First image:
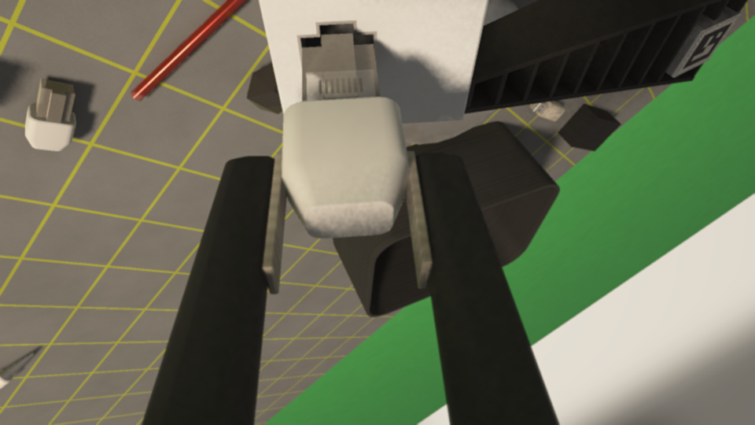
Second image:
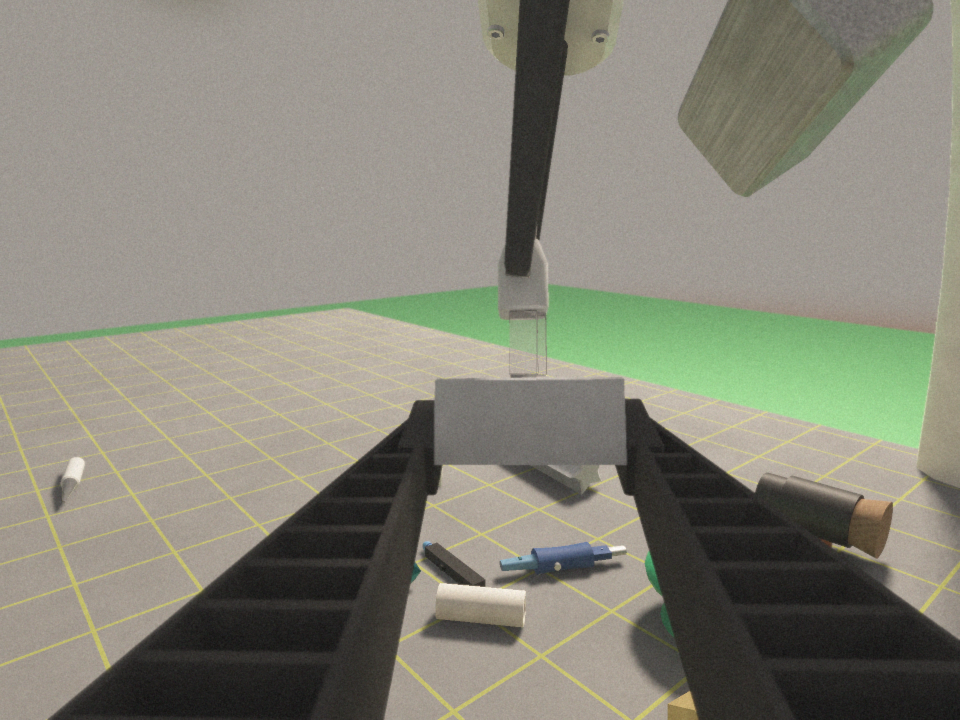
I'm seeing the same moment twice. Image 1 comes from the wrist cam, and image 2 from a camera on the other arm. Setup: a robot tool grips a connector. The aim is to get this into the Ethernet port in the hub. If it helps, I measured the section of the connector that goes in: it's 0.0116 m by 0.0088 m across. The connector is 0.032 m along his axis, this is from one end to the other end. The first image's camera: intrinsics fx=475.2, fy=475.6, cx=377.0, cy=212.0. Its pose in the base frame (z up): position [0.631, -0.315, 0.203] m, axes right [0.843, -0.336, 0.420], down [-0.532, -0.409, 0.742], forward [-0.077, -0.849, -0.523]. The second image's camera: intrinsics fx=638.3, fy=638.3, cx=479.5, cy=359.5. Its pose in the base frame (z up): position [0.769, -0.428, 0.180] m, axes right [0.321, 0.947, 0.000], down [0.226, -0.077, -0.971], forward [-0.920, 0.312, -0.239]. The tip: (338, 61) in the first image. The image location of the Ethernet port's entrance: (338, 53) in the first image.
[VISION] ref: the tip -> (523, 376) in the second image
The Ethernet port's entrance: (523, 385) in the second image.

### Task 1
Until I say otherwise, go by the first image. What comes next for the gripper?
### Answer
It's lined up and straight, so push it straight in.
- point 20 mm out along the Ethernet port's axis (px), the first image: (344, 140)
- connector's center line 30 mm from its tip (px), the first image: (348, 207)
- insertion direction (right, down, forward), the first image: [-0.09, -0.83, 0.56]
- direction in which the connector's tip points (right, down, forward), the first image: [-0.09, -0.83, 0.56]
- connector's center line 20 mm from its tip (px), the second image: (522, 294)
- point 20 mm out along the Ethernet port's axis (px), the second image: (522, 303)
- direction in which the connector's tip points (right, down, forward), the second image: [0.01, 0.99, -0.10]
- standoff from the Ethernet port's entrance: 2 mm
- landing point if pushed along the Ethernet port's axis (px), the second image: (523, 385)
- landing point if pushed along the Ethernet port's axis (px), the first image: (338, 53)
